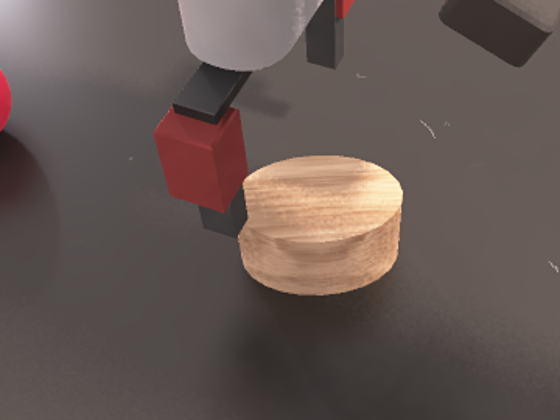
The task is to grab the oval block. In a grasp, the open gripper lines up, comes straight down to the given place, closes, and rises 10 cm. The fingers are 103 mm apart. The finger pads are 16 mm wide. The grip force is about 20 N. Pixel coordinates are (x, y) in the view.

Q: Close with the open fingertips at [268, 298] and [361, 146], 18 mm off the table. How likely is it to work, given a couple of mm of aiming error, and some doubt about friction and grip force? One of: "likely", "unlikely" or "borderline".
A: likely
